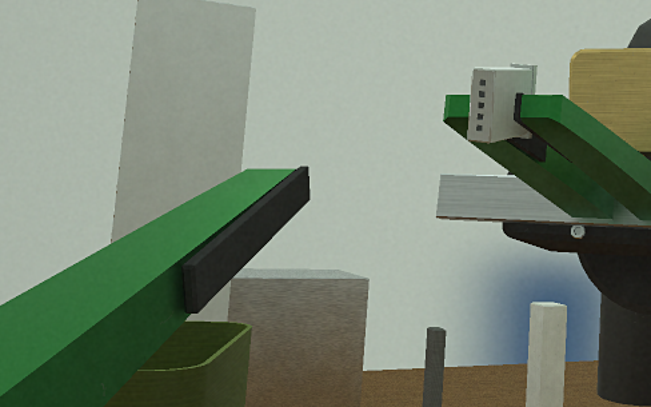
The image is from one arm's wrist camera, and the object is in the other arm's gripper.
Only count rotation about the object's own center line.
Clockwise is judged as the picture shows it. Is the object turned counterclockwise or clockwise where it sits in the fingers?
Clockwise
